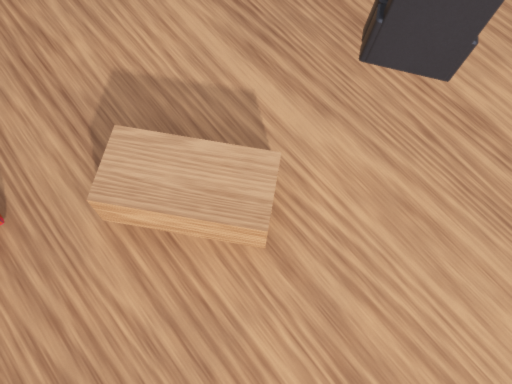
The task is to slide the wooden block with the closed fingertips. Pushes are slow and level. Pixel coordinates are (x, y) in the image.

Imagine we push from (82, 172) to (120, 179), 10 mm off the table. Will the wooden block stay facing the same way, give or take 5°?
Yes.
